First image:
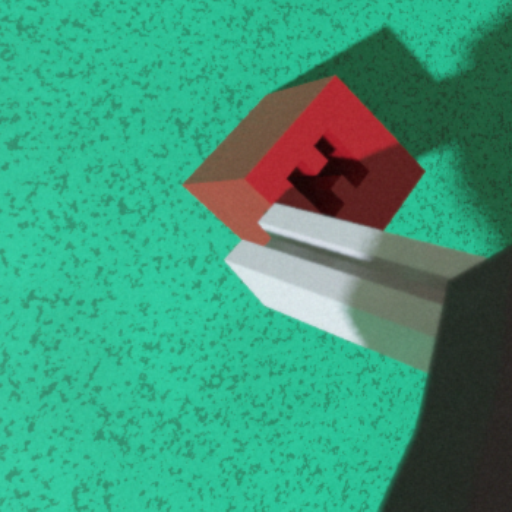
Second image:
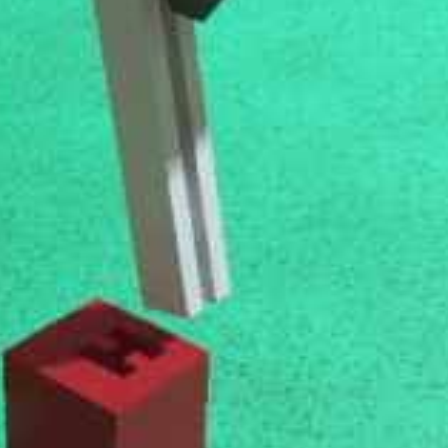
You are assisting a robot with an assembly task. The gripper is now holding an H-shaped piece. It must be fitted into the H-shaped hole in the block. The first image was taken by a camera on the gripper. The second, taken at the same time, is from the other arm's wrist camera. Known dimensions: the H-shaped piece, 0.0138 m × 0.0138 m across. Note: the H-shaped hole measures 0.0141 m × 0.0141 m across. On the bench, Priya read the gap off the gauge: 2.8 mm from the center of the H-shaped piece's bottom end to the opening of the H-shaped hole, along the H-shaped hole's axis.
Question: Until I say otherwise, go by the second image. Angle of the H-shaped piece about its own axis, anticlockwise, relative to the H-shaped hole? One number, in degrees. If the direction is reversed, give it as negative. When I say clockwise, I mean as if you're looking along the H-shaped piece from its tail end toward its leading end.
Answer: -3
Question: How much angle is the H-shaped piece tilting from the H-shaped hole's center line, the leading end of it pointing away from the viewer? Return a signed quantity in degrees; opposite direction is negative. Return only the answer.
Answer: -9
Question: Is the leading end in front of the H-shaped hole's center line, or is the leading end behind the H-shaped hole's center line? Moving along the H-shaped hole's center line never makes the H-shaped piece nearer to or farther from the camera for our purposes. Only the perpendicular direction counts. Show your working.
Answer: The second image: leading end at (186, 303), H-shaped hole at (121, 351)
The first image: leading end at (267, 253), H-shaped hole at (329, 175)
Let g be the gap along the axis, d the offset away from the second image's camera, and s the offset to the right in the second image
s ≈ 13.9 mm
In the second image it looks 10.7 mm out along the axis: 0.83 g + 0.56 d - 0.02 s = 10.7
In the first image it looks 14.1 mm across the axis (down is positive): 0.99 d - 0.1 s = 14.1
Solving: g = 2.7 mm, d = 15.6 mm
Final answer: Behind
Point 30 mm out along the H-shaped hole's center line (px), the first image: (403, 168)
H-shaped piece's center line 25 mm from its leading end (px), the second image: (170, 195)
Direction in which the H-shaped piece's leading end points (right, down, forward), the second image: [0.17, 0.91, 0.37]
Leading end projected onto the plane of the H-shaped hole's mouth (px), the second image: (186, 313)
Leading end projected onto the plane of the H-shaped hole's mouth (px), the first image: (262, 252)
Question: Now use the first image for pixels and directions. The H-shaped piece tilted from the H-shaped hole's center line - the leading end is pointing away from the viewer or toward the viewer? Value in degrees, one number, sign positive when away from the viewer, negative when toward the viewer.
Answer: -10
